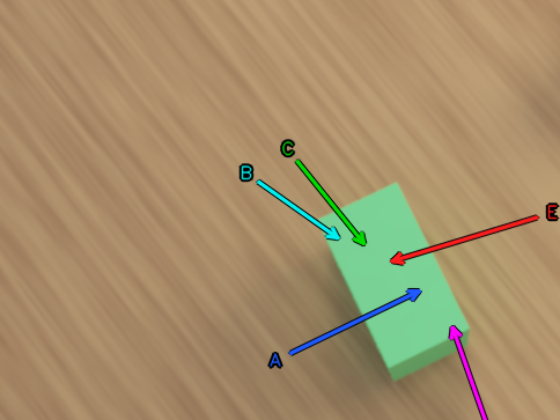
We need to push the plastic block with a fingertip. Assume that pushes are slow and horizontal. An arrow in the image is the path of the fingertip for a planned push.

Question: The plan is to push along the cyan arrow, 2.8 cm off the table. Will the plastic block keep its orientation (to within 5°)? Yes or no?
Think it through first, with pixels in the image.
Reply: The push goes from (258, 182) to (337, 237).
In the image, it goes mostly right.
The center of mass is at (395, 285). Projected to the push's height, it's at (394, 280).
The push's line passes through the center of mass.
Pushing right, through the center of mass, slides it with almost no turn.
Answer: Yes
